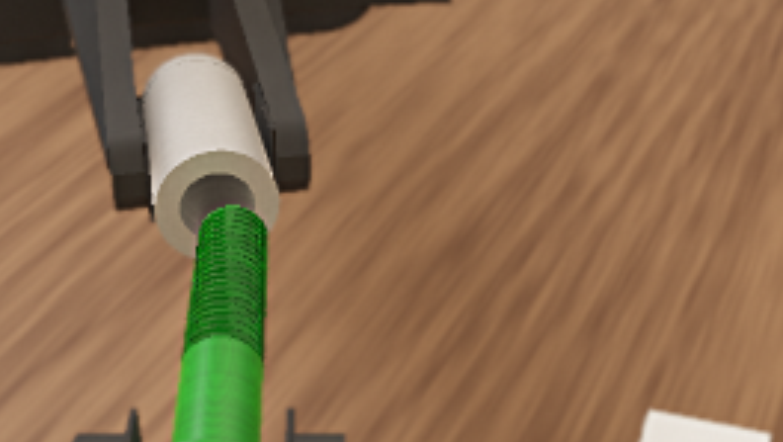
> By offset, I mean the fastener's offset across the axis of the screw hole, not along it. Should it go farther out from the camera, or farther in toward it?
Farther out from the camera, 0.8 mm.
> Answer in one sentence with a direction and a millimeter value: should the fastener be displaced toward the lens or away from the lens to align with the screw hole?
It should be displaced 0.8 mm away from the lens.
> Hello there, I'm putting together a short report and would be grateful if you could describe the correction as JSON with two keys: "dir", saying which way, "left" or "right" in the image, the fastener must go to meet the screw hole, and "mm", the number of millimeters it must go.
{"dir": "left", "mm": 1.1}
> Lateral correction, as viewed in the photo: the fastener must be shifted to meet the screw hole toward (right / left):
Left
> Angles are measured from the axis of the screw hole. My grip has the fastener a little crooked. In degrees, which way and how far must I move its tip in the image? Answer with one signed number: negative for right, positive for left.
10°
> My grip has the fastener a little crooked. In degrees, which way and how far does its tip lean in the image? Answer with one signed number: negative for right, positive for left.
-10°
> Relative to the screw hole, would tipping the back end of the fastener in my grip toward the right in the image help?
Yes
